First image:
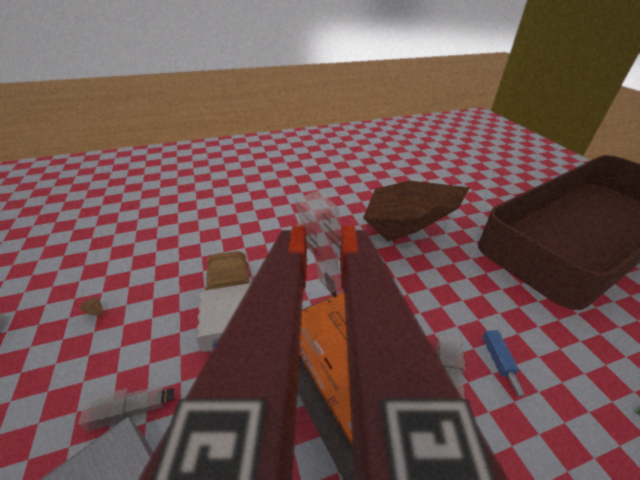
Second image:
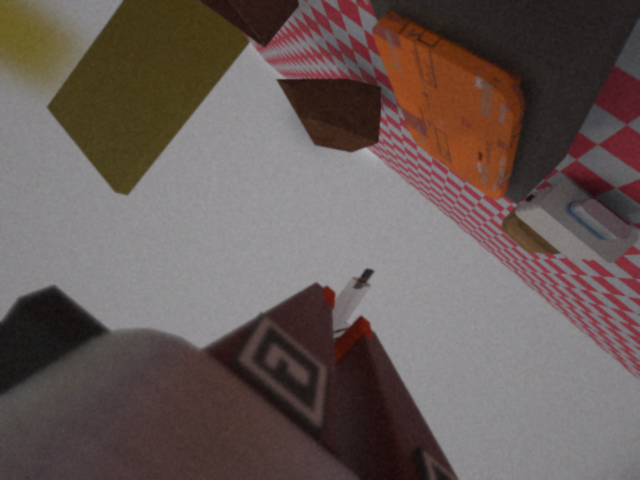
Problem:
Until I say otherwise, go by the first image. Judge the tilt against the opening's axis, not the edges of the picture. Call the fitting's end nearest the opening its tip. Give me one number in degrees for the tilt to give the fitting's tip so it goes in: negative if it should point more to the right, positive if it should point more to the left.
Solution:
+9°
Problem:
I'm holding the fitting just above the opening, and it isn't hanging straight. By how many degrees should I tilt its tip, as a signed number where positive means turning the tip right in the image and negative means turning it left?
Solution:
-9°
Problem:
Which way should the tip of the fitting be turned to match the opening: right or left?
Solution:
Left
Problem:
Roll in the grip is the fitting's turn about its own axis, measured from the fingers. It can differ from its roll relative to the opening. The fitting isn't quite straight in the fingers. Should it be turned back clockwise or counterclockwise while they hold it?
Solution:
It should be turned back clockwise, 29 degrees.
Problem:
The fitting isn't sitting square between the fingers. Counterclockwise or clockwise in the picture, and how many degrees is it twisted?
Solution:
Counterclockwise, 29°
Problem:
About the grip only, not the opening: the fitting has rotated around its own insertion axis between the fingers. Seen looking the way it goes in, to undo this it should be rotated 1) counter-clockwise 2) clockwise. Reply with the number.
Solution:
2
